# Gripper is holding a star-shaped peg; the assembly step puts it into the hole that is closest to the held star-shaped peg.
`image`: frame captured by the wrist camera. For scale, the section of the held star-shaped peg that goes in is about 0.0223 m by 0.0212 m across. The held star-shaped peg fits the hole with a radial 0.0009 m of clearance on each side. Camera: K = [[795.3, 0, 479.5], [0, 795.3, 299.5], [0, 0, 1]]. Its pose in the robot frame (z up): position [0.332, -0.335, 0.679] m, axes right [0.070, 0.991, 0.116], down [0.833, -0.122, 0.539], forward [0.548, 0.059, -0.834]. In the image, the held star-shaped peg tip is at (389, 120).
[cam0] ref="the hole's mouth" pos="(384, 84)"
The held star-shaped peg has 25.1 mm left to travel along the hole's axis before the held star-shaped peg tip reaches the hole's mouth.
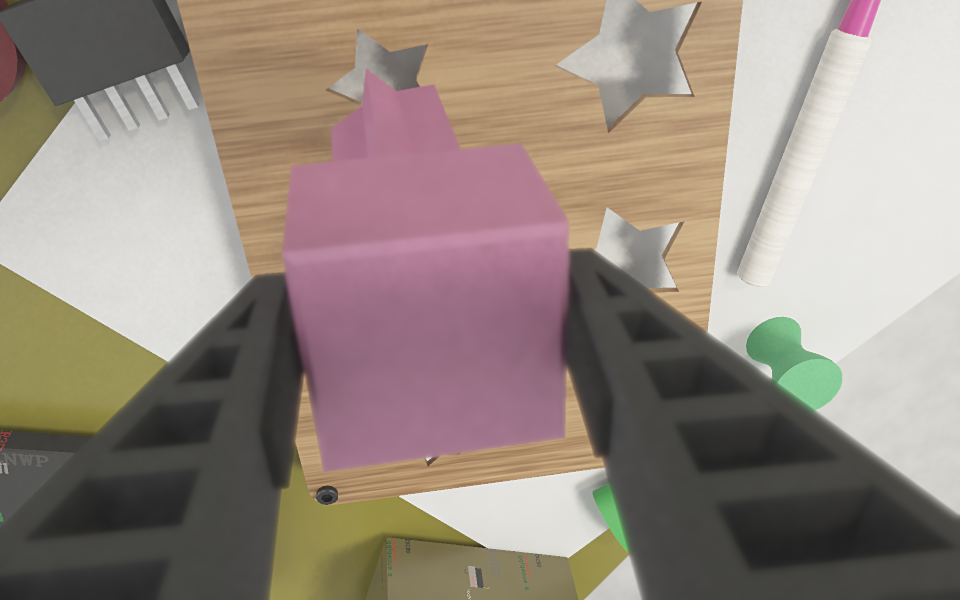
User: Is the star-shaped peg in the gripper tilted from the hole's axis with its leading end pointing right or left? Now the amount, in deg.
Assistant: left, 3°
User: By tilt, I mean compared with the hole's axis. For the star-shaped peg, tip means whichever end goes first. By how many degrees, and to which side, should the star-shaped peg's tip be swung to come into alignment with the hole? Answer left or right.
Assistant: 3 degrees, right
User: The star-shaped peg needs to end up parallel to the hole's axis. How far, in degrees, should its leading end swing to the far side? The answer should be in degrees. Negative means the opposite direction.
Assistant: -2
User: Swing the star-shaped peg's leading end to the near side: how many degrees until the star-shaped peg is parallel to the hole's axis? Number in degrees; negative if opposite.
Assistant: 2
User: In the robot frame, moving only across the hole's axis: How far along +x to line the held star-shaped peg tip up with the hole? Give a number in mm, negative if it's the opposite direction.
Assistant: 0
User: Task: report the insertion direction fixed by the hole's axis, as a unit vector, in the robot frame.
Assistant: [0.00, 0.00, -1.00]
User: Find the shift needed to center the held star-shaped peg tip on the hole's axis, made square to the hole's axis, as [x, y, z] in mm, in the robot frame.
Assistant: [0.4, -0.8, 0.0]
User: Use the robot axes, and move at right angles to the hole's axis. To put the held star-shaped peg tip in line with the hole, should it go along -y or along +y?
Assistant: -y
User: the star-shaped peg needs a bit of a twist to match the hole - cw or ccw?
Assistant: ccw
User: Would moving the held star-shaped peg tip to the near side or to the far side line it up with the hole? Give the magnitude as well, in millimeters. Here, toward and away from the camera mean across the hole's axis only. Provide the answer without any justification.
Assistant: 0 mm
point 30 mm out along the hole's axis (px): (386, 131)
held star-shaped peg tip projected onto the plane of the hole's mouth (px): (387, 82)
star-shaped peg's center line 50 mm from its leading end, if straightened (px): (396, 236)
